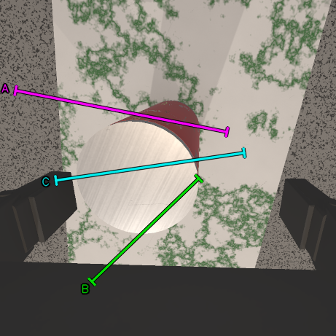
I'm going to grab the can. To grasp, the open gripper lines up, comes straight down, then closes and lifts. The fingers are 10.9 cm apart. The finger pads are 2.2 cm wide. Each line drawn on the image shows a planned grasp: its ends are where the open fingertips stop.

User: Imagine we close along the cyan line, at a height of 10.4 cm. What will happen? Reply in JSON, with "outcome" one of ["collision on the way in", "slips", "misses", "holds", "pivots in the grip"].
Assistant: {"outcome": "holds"}
